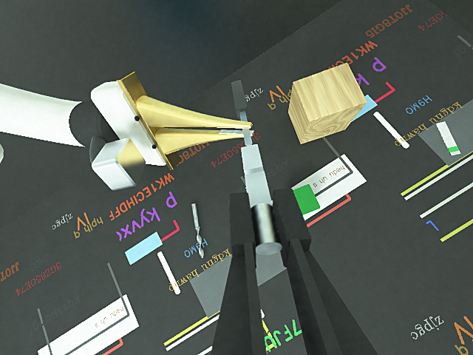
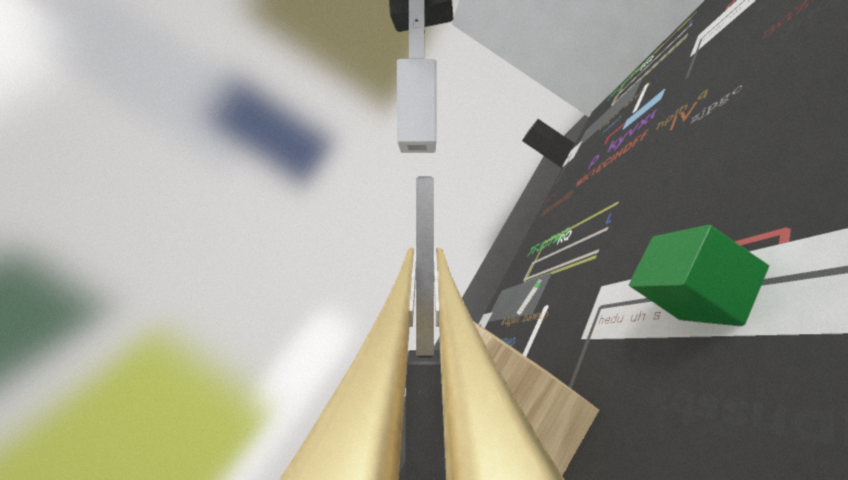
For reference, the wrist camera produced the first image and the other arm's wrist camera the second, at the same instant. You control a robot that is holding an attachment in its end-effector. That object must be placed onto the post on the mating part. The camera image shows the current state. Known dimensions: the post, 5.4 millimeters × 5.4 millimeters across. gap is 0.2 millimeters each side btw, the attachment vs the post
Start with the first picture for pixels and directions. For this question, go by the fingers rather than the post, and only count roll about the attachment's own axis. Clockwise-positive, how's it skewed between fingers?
-9°

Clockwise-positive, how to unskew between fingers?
+9°

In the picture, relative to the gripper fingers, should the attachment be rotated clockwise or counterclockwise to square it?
It should be rotated clockwise.

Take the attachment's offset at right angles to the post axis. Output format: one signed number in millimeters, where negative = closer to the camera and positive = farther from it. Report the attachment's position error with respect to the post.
-2.4

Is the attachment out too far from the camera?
No

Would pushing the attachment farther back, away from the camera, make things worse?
No
